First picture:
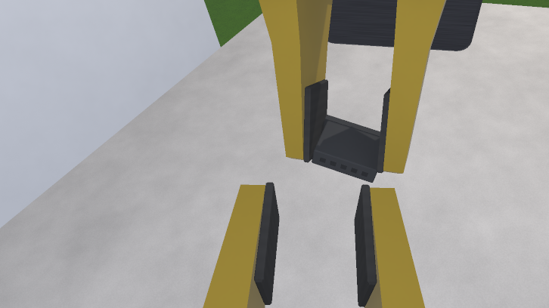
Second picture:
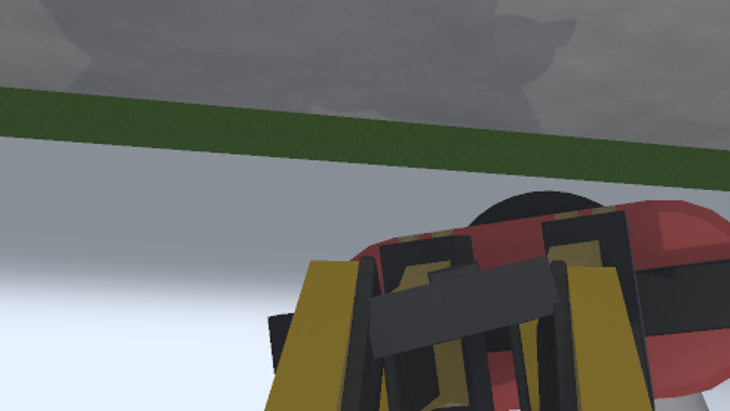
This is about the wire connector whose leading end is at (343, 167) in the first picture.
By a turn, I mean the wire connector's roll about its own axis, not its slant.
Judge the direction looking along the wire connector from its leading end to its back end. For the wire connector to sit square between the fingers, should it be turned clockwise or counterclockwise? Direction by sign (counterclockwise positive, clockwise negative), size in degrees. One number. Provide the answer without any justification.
15
